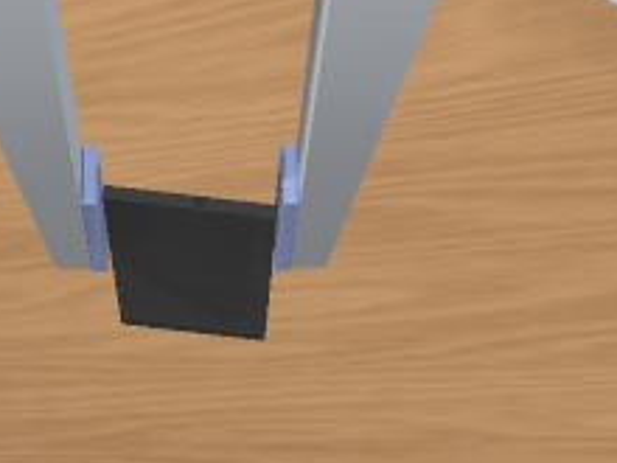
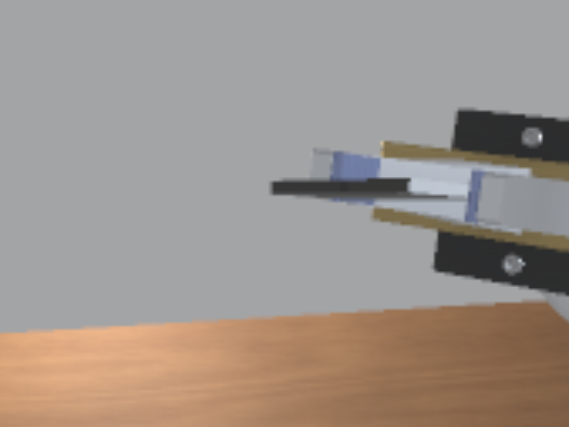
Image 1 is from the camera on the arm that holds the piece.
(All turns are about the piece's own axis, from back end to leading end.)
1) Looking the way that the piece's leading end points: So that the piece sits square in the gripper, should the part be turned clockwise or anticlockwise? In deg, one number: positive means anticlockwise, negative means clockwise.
8
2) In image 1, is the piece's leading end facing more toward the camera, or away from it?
away
